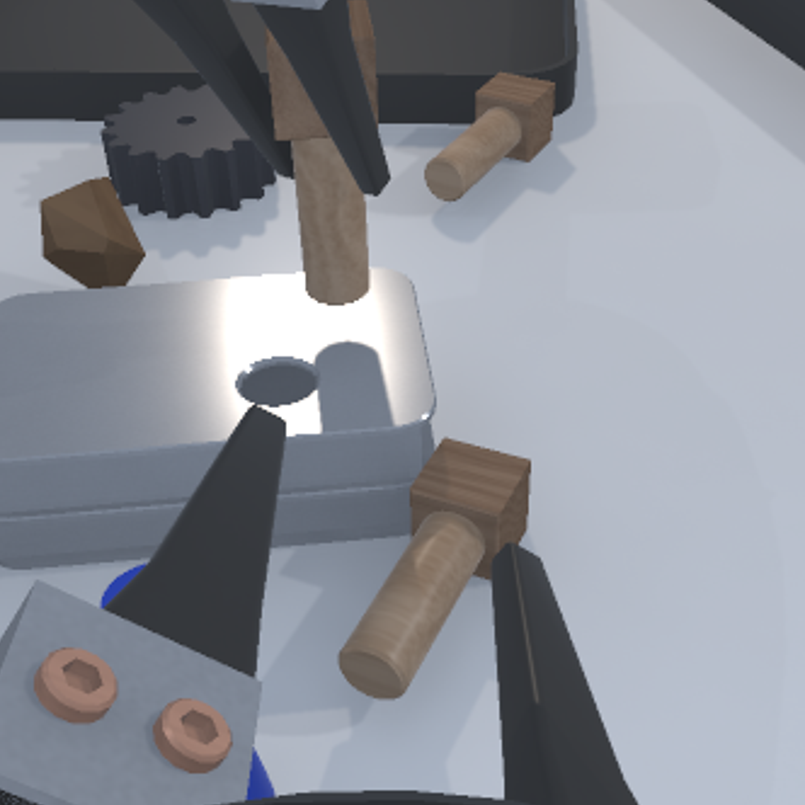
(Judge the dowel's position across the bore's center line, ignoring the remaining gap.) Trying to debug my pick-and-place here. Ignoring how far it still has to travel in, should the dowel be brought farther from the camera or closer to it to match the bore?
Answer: Closer
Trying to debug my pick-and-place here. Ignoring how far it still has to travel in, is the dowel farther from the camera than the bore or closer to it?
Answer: Farther
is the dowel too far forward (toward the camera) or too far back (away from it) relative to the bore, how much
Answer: too far back, 17.1 mm
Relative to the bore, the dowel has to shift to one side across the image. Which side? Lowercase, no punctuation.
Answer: left
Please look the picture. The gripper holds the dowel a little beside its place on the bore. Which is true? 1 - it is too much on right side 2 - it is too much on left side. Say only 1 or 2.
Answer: 1
